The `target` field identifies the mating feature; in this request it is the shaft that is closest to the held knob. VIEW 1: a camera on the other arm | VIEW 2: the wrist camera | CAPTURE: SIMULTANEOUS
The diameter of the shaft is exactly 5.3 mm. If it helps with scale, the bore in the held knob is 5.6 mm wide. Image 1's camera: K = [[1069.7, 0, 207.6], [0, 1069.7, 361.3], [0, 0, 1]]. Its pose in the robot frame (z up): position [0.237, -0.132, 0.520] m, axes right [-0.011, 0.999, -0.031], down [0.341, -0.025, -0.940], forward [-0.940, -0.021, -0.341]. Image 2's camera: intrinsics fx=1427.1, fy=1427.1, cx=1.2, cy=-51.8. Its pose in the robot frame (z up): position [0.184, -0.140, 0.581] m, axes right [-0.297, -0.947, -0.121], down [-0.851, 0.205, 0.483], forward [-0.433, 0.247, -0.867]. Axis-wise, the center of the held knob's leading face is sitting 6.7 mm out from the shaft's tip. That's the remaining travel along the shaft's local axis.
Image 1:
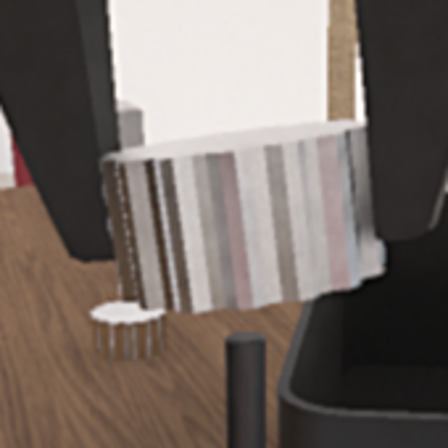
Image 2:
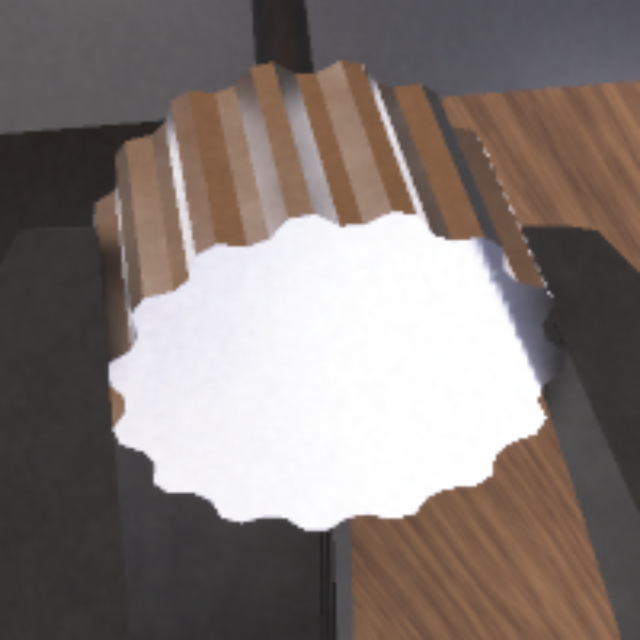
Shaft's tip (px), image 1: [244, 336]
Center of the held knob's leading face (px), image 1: [251, 278]
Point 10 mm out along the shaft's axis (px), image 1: [243, 258]
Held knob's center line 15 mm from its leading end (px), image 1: [237, 162]
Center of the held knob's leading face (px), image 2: [292, 221]
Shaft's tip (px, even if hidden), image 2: [290, 135]
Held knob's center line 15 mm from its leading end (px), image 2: [326, 355]
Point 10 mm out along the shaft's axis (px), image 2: [298, 214]
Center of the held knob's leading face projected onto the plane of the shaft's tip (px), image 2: [287, 169]
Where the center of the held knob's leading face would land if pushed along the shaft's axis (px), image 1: [252, 328]
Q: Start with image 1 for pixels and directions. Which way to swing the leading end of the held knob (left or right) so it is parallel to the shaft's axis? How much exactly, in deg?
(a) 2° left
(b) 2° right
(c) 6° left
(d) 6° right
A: c
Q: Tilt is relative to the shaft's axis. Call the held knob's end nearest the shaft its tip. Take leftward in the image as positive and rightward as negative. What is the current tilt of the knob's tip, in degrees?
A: -6°
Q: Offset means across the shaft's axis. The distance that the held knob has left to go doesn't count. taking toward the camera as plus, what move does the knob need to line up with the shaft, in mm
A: +3.8 mm
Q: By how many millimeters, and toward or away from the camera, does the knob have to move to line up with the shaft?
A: 3.8 mm toward the camera.
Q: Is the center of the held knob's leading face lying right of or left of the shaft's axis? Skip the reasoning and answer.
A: Right
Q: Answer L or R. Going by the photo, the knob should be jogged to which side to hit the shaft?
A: L
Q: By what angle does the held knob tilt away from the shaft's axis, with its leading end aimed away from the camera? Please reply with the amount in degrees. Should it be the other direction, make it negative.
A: 0
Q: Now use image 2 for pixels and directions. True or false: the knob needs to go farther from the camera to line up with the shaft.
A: False
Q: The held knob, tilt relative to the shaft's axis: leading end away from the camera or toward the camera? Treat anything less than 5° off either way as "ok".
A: ok
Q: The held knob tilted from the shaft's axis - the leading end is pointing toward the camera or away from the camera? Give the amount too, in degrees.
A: Away, 1°
